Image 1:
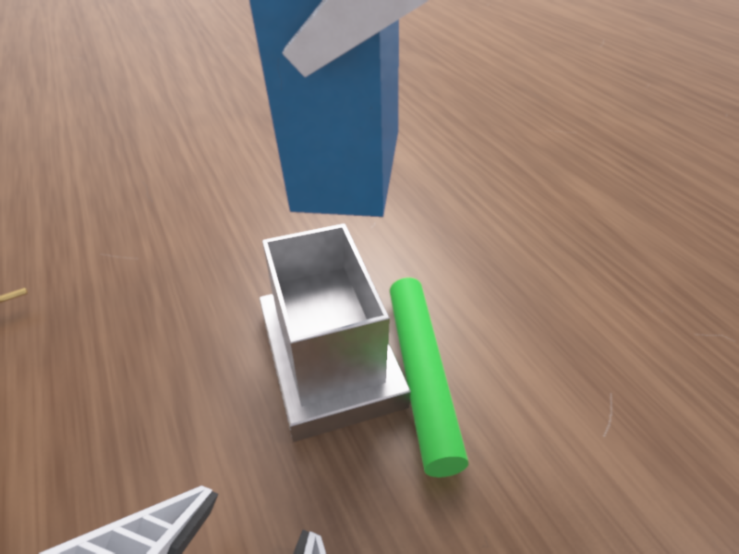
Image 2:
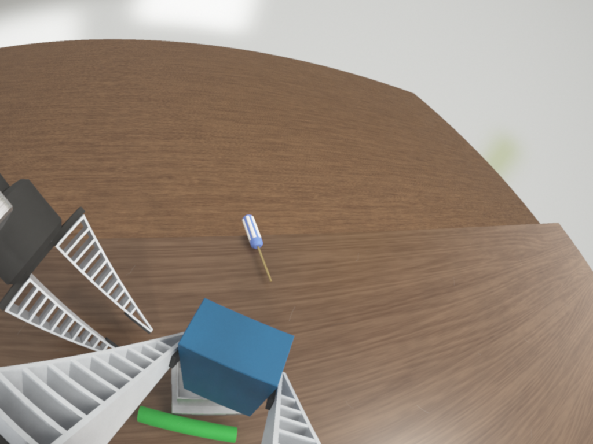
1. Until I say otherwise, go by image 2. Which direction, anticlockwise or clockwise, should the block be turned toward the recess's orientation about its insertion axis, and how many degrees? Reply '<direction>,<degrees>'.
anticlockwise,26
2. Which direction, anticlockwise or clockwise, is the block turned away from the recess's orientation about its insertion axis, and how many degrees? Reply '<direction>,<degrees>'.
clockwise,26
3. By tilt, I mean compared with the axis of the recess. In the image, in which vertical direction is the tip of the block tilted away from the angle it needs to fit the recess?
Down
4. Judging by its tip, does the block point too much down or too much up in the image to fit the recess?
down
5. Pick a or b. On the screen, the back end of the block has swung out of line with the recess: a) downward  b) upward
b
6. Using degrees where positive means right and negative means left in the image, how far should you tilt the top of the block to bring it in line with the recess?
2°
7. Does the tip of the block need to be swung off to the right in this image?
No.
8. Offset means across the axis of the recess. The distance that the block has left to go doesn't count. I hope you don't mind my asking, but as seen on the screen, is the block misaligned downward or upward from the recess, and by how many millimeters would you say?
Downward, 13 mm
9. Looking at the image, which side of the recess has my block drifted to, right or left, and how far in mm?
Right, 10 mm
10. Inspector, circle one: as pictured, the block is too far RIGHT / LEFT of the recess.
Right
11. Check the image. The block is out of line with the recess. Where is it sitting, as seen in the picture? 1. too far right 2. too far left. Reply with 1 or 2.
1
